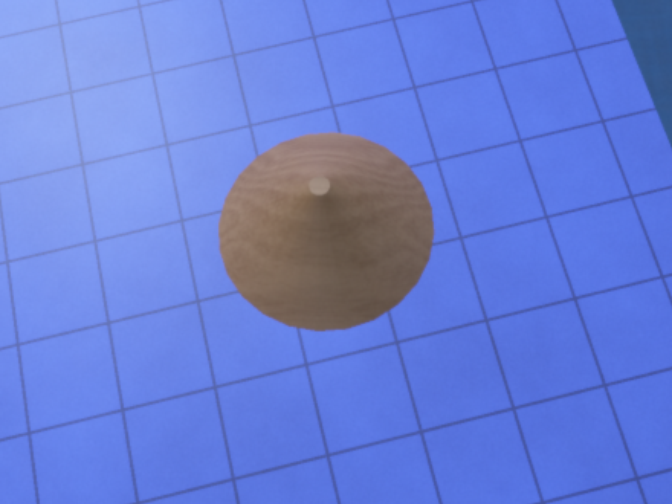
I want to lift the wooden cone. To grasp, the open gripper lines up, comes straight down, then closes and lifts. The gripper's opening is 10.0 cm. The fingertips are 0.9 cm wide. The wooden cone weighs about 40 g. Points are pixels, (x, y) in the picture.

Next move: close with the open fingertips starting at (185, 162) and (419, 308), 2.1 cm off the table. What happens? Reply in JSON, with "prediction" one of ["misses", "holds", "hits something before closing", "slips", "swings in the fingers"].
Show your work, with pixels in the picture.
Way in: clear.
The fingers overlap it by 1.0 cm from their tips.
They meet a corner or a slope.
That's too steep for friction to hold.
Answer: {"prediction": "slips"}
